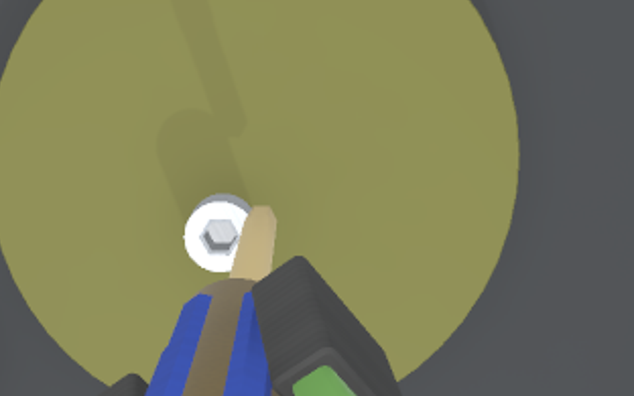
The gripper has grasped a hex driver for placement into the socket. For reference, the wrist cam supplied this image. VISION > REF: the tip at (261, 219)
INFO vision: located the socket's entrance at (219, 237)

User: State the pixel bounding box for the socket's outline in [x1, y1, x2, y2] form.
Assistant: [204, 222, 235, 251]
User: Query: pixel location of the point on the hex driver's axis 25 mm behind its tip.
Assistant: (255, 247)
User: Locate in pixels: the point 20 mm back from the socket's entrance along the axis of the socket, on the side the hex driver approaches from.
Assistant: (211, 260)
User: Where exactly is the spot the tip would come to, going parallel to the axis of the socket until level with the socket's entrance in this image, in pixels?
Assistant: (261, 219)
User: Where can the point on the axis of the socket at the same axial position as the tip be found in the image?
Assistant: (219, 237)
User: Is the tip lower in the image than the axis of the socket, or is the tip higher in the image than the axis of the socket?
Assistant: Higher
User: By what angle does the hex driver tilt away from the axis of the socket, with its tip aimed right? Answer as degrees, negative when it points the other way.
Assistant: 0.0
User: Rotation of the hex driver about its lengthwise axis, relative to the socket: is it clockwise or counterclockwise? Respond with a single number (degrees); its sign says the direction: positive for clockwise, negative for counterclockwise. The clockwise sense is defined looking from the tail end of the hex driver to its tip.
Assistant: 1.0
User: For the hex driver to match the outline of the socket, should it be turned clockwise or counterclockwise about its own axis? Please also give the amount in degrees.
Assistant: 1.0° counterclockwise
